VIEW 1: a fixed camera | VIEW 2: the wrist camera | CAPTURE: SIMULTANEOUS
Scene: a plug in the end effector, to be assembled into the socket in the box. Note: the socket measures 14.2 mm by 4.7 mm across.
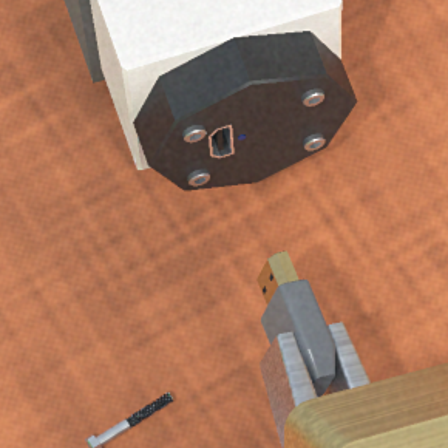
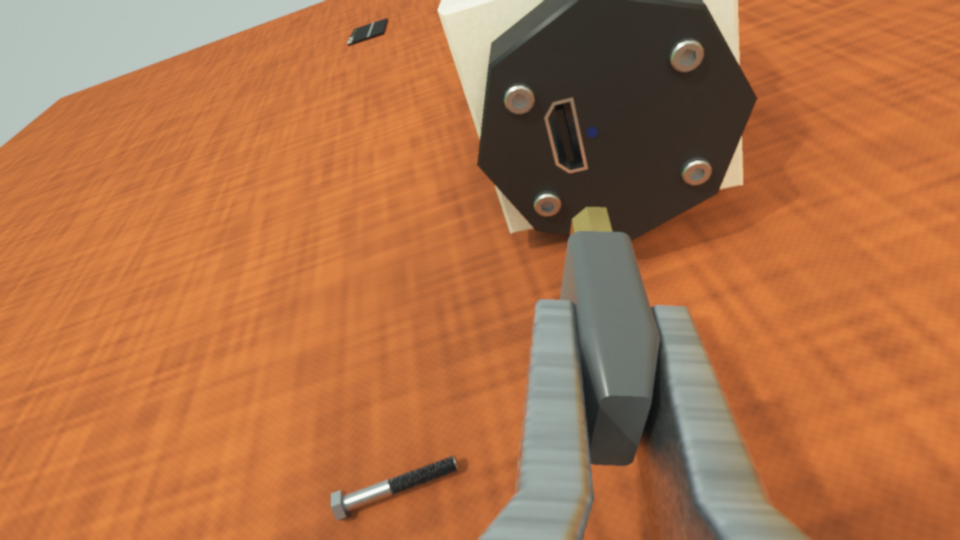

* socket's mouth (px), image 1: (221, 142)
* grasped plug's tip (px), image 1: (270, 266)
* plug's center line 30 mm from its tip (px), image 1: (315, 376)
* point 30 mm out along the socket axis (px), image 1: (260, 249)
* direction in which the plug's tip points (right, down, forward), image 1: [-0.37, -0.85, 0.37]
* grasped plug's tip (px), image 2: (583, 246)
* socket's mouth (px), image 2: (565, 138)
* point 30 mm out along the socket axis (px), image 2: (575, 227)
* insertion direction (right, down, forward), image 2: [0.06, -0.63, 0.78]
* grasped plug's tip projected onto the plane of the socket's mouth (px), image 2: (569, 138)
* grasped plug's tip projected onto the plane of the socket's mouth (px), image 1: (224, 142)
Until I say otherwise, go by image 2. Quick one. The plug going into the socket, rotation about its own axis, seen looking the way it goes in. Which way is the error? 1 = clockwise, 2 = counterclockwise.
1
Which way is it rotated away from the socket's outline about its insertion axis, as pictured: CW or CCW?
CW
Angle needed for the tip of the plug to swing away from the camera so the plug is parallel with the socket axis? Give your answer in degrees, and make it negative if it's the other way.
-1
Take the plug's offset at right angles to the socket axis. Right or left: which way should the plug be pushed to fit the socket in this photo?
It should be pushed to the left.
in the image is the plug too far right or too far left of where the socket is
too far right
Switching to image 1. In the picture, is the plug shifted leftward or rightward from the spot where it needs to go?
It's shifted rightward.
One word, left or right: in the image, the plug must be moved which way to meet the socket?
left
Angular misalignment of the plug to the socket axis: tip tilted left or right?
left
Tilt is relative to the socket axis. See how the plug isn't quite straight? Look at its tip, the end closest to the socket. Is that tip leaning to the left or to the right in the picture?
Left
